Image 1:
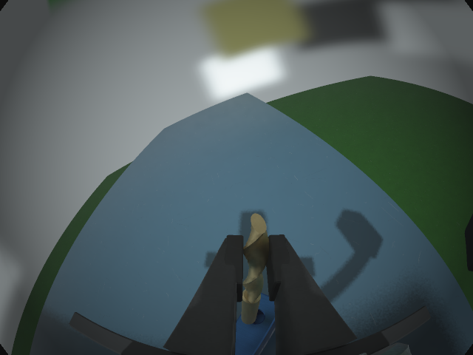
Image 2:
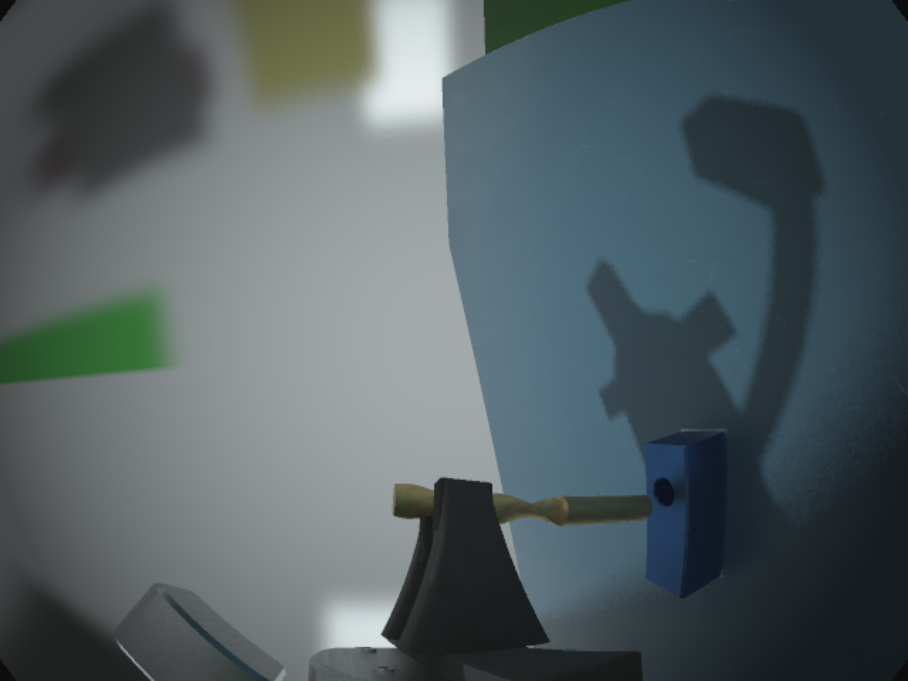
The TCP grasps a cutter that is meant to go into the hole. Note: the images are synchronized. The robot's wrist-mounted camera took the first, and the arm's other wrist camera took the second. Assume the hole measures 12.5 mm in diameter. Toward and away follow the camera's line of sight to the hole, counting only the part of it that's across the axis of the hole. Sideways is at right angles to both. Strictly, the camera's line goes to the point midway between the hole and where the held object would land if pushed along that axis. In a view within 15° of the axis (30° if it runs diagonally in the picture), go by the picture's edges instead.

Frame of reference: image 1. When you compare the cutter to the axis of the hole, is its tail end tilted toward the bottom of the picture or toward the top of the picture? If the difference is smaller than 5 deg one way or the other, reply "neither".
Up

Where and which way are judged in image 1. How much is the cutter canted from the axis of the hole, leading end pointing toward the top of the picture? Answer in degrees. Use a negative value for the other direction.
-9

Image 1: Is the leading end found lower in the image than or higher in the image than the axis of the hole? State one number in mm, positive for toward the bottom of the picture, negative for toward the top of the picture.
2

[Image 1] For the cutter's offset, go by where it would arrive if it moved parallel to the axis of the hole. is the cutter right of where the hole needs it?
no

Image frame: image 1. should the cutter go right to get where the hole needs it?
yes

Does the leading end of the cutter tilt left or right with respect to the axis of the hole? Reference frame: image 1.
Left
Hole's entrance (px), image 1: (256, 316)
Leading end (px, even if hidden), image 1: (248, 318)
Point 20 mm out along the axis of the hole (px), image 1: (251, 312)
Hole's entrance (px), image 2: (663, 492)
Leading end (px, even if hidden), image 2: (645, 507)
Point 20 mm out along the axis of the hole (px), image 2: (626, 506)
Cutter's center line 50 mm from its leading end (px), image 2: (545, 511)
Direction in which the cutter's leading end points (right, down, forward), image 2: [0.95, 0.22, 0.23]
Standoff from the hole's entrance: 8 mm
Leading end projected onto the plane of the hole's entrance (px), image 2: (659, 501)
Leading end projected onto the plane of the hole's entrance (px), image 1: (250, 319)
